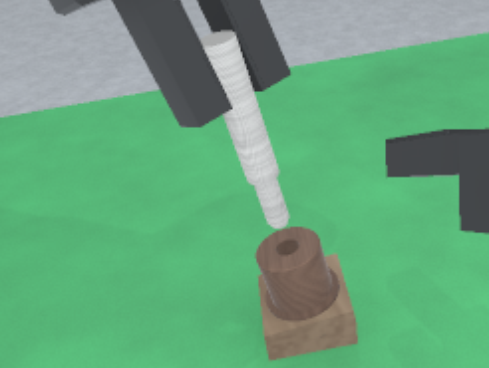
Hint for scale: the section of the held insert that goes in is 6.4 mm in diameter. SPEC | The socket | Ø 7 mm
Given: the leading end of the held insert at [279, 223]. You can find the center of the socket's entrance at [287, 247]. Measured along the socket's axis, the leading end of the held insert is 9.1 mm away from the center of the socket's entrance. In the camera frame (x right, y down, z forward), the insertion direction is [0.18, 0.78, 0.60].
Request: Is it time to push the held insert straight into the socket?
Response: Yes. It's lined up and straight, so slide it straight in.
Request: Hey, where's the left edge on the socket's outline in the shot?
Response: [275, 251]
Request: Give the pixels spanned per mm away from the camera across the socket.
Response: 2.1
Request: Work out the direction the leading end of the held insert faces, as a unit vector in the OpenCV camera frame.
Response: [0.18, 0.78, 0.60]
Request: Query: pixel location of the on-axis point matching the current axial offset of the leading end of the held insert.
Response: [279, 223]
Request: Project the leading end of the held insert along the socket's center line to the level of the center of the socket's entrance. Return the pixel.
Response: [288, 247]
